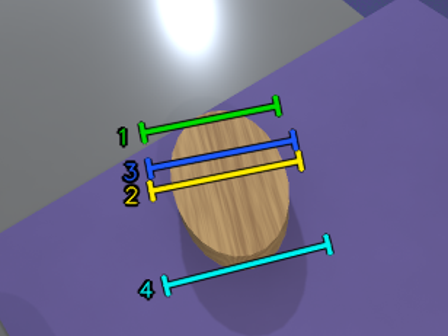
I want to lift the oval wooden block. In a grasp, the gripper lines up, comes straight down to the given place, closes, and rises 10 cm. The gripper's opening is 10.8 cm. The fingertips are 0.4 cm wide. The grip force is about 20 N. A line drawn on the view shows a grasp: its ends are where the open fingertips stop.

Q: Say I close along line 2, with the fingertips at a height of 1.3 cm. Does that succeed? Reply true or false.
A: true
